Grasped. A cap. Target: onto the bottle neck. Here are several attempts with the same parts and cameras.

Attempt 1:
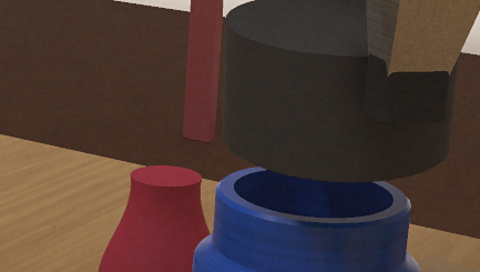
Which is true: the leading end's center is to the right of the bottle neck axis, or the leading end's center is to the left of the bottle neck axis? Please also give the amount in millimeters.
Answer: Right, 4 mm
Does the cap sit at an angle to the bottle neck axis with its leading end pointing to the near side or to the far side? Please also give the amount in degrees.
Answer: Far side, 6°
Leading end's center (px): (335, 138)

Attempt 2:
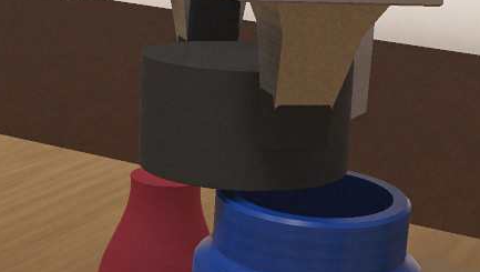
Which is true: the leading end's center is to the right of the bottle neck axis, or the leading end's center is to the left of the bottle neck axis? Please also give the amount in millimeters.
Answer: Left, 16 mm
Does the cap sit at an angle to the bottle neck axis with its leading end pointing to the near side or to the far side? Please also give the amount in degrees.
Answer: Near side, 3°
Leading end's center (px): (242, 165)

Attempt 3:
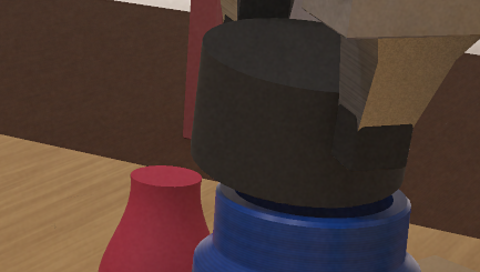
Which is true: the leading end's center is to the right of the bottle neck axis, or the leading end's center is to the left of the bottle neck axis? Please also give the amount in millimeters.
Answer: Left, 4 mm
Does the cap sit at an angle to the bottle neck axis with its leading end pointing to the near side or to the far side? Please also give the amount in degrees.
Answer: Far side, 7°
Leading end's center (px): (296, 160)

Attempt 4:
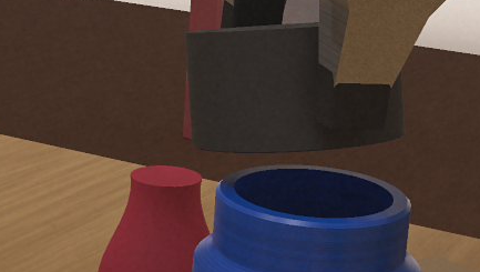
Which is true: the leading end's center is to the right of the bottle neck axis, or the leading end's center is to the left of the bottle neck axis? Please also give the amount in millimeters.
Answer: Left, 4 mm
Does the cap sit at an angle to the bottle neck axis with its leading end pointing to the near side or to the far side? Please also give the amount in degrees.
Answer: Near side, 8°
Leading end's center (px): (298, 138)

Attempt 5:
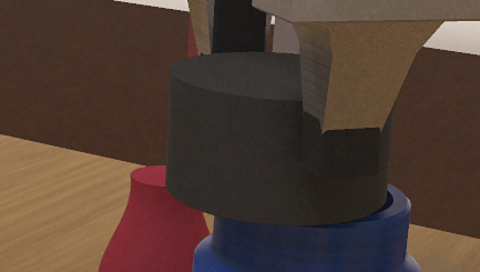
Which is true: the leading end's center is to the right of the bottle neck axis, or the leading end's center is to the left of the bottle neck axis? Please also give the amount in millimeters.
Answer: Left, 8 mm
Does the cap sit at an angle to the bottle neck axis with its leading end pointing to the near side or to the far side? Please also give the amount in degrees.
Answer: 0°
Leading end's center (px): (275, 188)

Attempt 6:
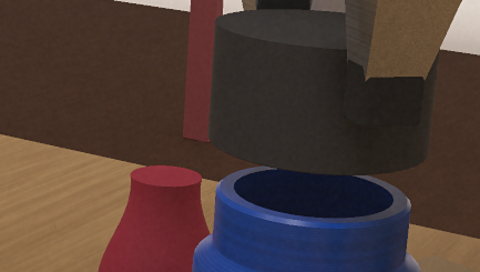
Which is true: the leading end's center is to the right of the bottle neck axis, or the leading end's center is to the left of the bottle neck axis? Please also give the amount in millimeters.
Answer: 0 mm
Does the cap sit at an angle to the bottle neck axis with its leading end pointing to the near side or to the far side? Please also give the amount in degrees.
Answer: 0°
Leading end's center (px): (317, 143)

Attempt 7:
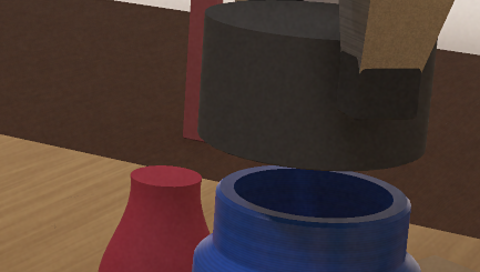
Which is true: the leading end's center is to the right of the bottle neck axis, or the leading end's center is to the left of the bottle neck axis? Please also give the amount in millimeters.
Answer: Left, 1 mm
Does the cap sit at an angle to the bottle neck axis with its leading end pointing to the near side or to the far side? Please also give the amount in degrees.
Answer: 0°
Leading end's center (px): (310, 138)

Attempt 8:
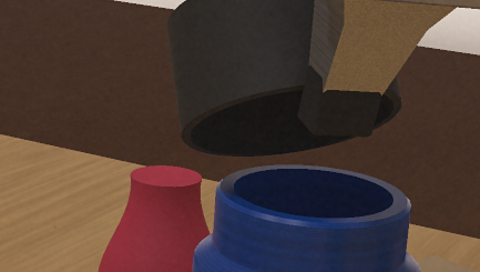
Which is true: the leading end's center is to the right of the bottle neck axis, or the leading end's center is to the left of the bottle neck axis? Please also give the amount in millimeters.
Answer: Left, 6 mm
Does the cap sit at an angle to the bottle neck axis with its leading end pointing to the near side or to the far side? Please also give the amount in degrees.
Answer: Near side, 31°
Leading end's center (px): (291, 123)
